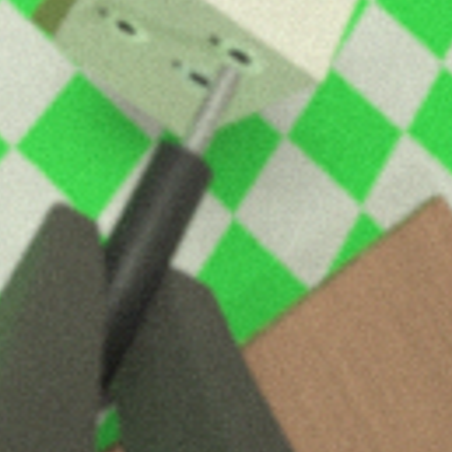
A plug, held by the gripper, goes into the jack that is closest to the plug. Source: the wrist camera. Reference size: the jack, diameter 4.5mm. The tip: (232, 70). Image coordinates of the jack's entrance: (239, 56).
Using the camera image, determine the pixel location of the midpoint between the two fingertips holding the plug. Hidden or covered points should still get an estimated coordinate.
(105, 297)
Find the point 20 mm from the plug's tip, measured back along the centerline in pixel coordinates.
(179, 171)
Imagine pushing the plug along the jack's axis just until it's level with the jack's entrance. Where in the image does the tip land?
(238, 57)
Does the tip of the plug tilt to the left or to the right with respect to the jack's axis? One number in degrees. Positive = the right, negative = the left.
1
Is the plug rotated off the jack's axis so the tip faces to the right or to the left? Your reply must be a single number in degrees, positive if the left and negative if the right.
-1
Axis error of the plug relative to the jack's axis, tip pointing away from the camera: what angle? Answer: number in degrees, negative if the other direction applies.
0
